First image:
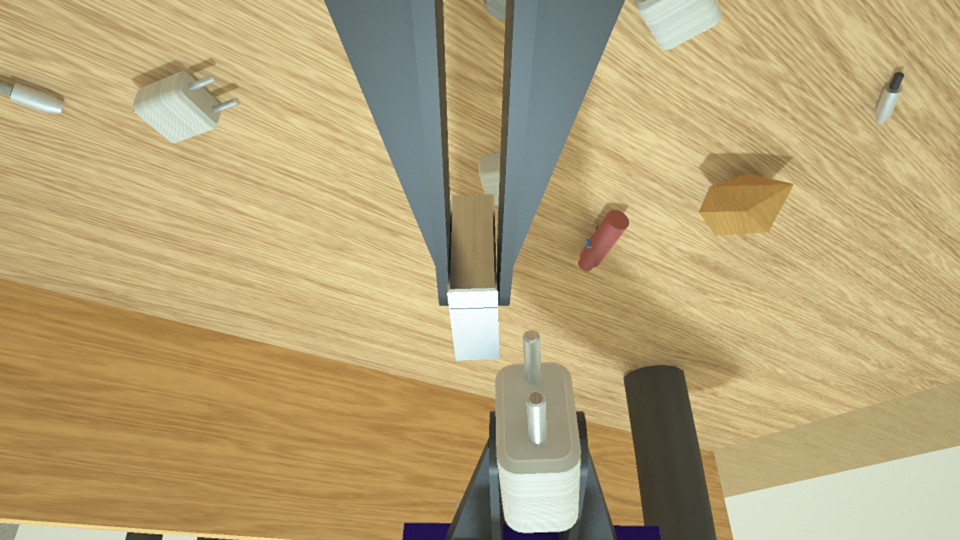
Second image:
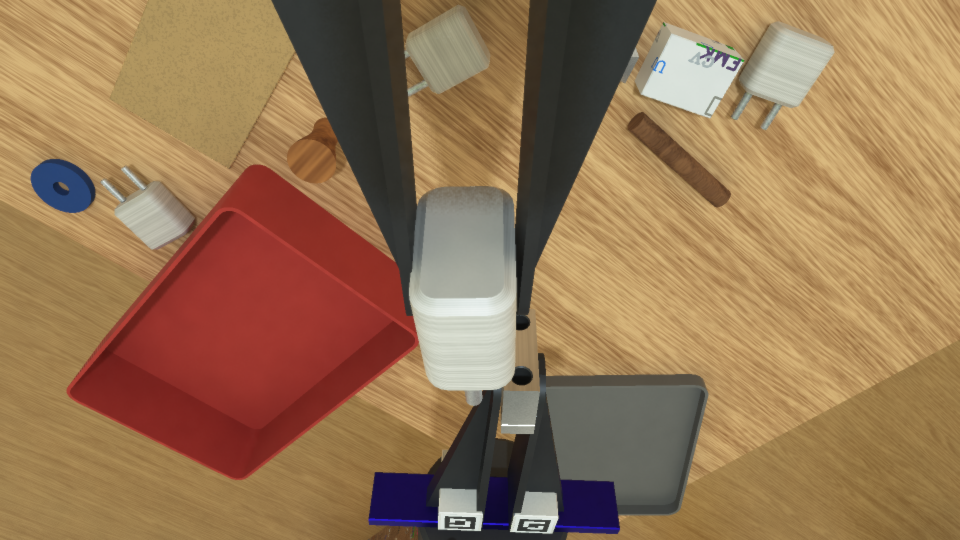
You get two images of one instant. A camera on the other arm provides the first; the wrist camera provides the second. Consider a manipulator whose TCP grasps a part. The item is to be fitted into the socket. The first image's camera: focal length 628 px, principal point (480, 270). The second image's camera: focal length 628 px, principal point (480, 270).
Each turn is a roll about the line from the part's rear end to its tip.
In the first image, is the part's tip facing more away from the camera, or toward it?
toward
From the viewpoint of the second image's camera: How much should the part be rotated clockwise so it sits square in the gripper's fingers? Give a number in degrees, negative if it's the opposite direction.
-1.6
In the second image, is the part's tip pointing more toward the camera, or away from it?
away
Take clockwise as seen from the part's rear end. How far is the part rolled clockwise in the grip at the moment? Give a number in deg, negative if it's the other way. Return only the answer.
1.6
